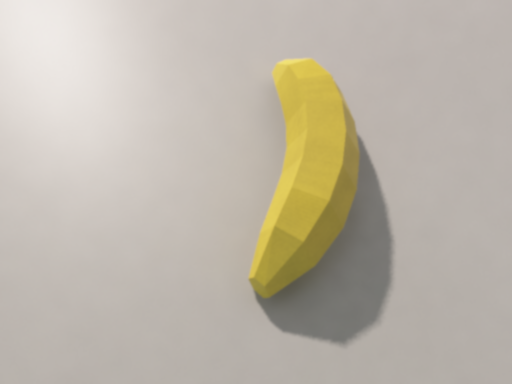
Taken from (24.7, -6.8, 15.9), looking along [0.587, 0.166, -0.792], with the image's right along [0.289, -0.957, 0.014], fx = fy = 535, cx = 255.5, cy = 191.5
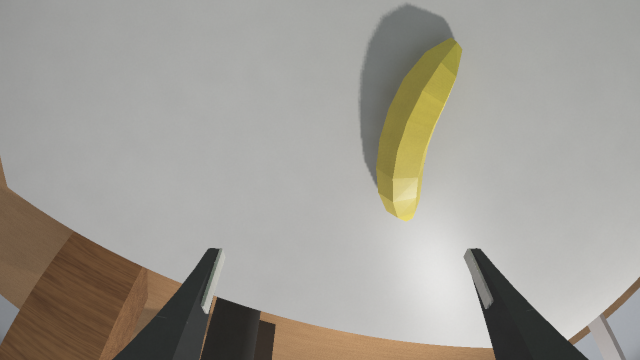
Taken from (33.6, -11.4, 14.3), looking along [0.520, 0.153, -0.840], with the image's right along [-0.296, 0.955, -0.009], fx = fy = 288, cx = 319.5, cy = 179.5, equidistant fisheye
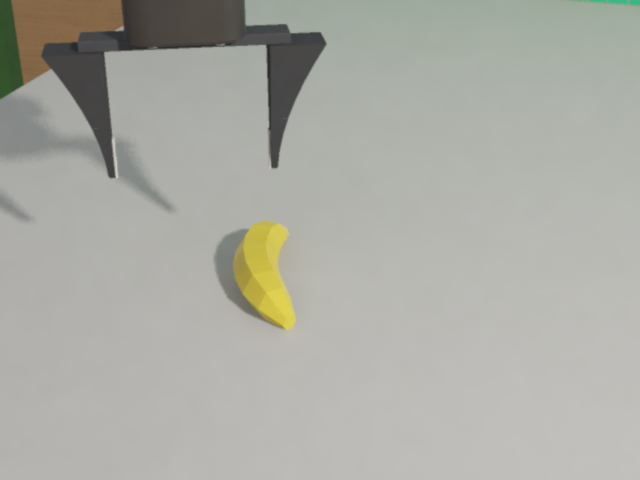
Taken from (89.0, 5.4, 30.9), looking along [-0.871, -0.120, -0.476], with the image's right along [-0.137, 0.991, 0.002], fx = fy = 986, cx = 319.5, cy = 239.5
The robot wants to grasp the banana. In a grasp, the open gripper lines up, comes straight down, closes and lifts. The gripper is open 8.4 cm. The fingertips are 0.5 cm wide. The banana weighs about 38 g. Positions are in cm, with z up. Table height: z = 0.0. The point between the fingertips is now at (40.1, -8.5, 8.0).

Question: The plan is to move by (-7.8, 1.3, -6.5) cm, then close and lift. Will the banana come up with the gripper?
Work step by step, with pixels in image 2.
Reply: Open fingertips: (329, 13) and (502, 36)
Their height above the table: 1.4 cm
Way in: clear.
Between the pads: nothing. They close 1.1 cm to the side of it.
Answer: No.

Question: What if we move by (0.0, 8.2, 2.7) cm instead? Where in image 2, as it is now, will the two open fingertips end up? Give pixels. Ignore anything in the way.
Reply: (450, 351) and (594, 309)

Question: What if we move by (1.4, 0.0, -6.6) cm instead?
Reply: (254, 179) and (407, 181)

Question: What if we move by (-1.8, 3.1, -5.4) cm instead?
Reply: (326, 155) and (487, 160)
